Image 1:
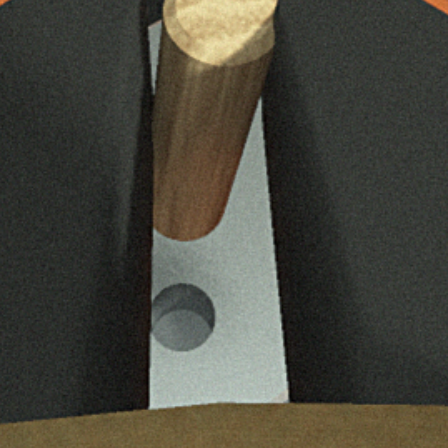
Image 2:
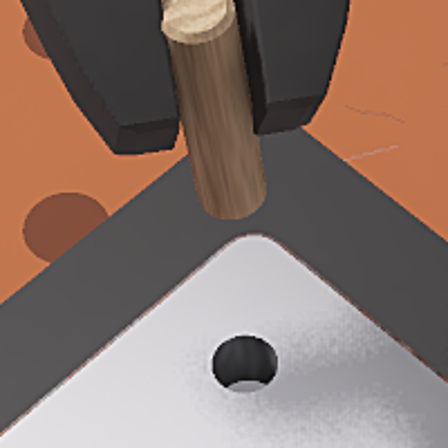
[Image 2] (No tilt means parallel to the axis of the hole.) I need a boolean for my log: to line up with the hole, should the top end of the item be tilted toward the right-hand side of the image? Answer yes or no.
yes
